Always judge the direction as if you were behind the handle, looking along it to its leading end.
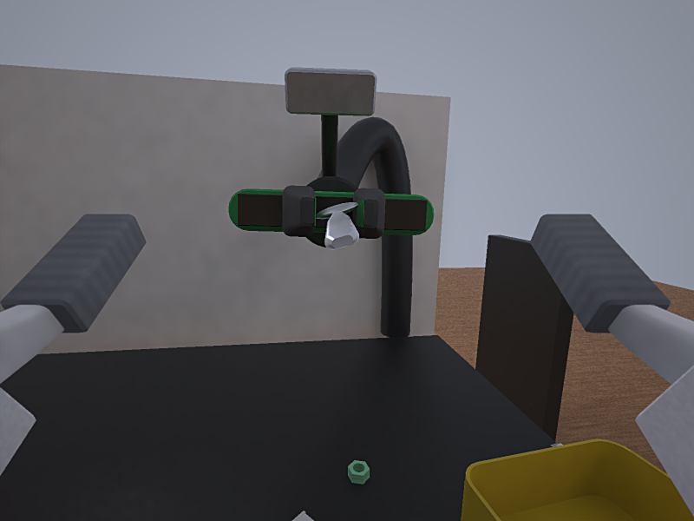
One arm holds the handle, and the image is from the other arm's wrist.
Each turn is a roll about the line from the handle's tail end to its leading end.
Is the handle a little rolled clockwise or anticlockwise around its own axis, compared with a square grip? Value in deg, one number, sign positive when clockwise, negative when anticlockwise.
+18.2

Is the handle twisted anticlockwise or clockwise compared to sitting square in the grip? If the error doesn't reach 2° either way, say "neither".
clockwise

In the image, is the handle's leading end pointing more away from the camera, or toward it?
toward
